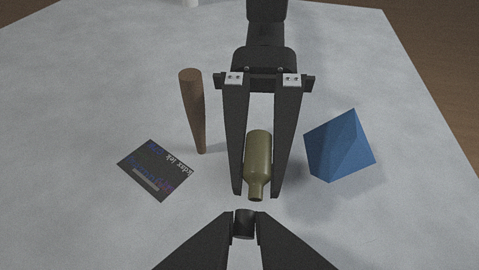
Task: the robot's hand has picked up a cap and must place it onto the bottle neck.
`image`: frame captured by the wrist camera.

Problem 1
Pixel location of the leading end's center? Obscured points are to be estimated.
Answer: (245, 211)
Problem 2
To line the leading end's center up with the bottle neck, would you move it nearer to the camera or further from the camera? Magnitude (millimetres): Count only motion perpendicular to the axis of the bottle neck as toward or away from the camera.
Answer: Unclear from this view: somewhere between 4.0 mm nearer and 7.0 mm further. A closer look or another angle would help.
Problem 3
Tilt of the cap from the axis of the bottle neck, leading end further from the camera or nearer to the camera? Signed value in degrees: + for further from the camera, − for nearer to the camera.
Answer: 0
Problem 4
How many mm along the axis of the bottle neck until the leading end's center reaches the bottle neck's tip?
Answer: 9.7 mm
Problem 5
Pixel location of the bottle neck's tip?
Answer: (255, 199)
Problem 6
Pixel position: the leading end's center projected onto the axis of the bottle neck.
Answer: (254, 212)
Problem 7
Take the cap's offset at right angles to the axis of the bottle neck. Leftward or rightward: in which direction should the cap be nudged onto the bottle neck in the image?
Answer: Rightward
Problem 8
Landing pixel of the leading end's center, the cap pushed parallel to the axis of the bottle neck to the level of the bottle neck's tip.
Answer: (246, 198)
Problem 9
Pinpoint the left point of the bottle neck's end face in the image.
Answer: (247, 199)
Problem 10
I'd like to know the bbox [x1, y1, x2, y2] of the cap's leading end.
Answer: [235, 208, 255, 214]
